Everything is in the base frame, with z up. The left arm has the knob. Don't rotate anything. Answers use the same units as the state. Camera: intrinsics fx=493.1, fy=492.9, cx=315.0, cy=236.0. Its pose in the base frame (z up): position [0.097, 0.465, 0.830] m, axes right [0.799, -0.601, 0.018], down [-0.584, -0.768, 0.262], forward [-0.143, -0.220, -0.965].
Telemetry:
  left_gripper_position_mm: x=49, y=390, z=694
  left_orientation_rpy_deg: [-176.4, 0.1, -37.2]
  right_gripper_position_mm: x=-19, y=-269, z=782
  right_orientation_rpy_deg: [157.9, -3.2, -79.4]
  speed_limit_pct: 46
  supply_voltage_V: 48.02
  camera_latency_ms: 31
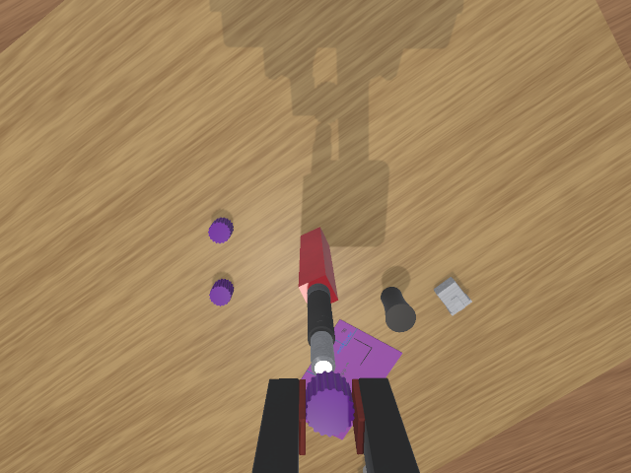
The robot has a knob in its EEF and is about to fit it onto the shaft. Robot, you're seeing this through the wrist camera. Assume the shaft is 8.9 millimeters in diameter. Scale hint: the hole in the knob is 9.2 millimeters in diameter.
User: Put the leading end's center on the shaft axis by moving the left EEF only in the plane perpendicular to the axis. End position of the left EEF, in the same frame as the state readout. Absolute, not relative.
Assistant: x=47, y=389, z=694

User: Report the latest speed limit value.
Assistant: 46%

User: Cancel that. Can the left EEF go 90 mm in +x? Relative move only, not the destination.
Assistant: x=90, y=0, z=0
